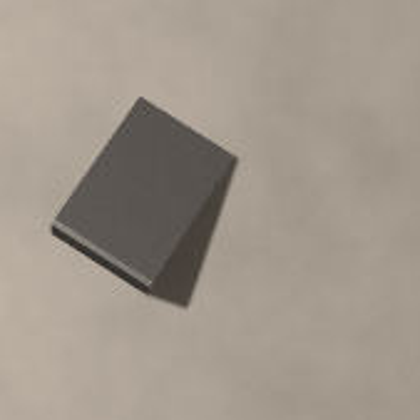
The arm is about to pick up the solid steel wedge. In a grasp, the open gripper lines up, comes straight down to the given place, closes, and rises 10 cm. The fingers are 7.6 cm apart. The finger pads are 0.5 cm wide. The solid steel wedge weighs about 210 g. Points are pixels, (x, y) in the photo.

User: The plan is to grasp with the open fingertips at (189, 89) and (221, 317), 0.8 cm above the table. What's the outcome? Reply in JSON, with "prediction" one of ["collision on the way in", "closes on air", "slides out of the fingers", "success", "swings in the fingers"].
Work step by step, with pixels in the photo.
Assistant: Way in: clear.
The fingers overlap it by 0.4 cm from their tips.
They meet a corner or a slope.
That's too steep for friction to hold.
Answer: {"prediction": "slides out of the fingers"}
